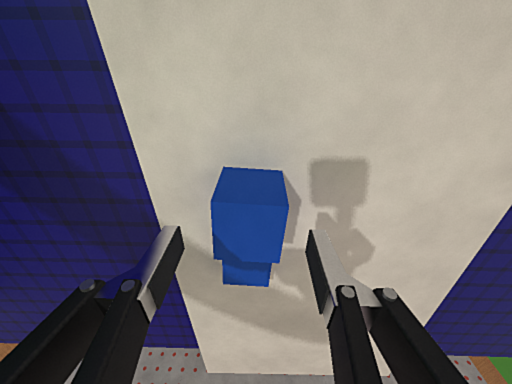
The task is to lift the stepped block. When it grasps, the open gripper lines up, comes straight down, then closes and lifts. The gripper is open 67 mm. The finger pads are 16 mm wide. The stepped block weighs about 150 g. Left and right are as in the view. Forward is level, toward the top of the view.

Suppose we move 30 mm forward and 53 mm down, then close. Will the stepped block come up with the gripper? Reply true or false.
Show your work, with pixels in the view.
Open fingertips: (199, 149) and (297, 151)
Their height above the table: 14 mm
Way in: clear.
Between the pads: nothing. They close 11 mm to the side of it.
Answer: false

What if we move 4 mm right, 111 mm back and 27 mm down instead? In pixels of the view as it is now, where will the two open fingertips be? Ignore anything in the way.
(218, 307) and (291, 310)

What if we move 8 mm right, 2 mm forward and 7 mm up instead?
(193, 244) and (326, 248)

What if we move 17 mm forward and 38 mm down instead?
(196, 177) and (299, 179)
